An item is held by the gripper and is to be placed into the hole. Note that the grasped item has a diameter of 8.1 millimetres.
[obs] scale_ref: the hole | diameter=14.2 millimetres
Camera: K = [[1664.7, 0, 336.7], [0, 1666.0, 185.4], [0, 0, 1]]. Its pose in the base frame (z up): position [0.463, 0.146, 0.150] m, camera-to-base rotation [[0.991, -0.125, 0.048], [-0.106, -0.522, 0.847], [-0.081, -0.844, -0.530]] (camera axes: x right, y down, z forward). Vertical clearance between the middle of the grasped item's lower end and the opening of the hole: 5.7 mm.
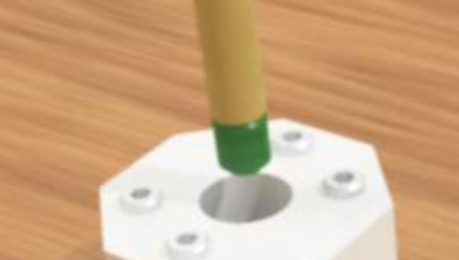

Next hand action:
It's lined up and straight, so slide it straight in.
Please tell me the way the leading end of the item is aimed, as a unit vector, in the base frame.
[0.01, 0.00, -1.00]
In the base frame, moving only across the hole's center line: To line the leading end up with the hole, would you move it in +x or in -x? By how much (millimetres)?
1 mm -x
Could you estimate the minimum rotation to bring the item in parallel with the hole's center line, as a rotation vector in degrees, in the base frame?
[0, 0, 0]
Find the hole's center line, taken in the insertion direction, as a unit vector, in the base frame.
[0.00, 0.00, -1.00]
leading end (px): [245, 164]
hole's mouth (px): [245, 197]
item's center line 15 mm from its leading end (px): [233, 74]
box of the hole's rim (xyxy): [198, 172, 293, 224]
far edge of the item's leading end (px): [244, 154]
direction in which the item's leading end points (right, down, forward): [0.09, 0.84, 0.53]
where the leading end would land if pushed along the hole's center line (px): [249, 197]
